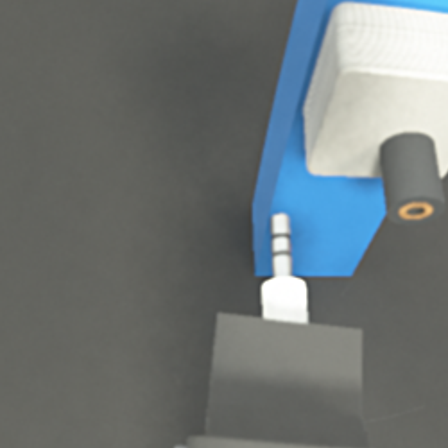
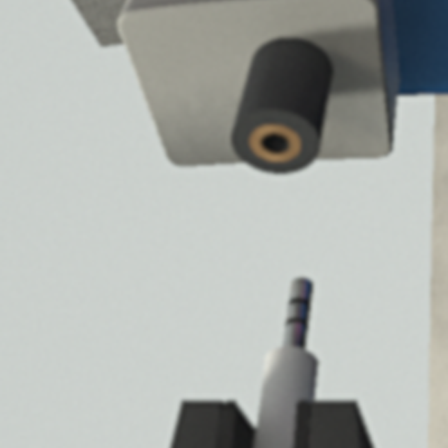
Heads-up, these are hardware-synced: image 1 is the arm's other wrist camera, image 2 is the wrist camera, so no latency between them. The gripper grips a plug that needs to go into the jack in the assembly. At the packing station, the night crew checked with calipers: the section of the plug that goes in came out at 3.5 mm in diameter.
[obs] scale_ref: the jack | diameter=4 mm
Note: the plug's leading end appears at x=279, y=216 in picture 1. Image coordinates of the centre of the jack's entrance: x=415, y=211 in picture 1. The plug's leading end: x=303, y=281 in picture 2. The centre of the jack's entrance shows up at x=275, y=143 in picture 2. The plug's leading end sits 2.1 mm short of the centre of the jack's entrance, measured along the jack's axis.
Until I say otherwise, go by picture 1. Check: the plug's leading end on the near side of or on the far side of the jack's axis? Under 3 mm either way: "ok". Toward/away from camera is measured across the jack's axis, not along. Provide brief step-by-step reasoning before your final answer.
Picture 1: leading end at x=279, y=216, jack at x=415, y=211
Picture 2: leading end at x=303, y=281, jack at x=275, y=143
Let g be the gap along the axis, d the offset away from picture 1's camera, and s the offset to the right in picture 1
s ≈ -25.9 mm
In picture 1 it looks -2.7 mm out along the axis: 0.89 g + 0.45 d + 0.05 s = -2.7
In picture 2 it looks 8.2 mm across the axis (right is positive): 0.83 d - 0.56 s = 8.2
Solving: g = 2.3 mm, d = -7.6 mm
So: near side
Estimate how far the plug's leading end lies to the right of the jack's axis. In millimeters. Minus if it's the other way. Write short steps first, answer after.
Leading end at x=279, y=216, jack at x=415, y=211
Gap along the axis ≈ 2.1 mm
Pushed straight in, it lands at x=279, y=206
Its miss has a component of 135.8 px left
Scale that way ≈ 5.25 px/mm
Offset = 135.8 / 5.25 = 25.9 mm
So: -25.9
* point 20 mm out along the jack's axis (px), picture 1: x=428, y=306
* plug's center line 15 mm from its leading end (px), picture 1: x=283, y=292
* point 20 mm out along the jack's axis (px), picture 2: x=250, y=266
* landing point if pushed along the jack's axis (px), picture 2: x=304, y=270
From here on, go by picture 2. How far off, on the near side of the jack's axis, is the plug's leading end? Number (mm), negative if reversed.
-26.0
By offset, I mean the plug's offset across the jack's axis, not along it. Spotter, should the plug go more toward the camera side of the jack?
Yes
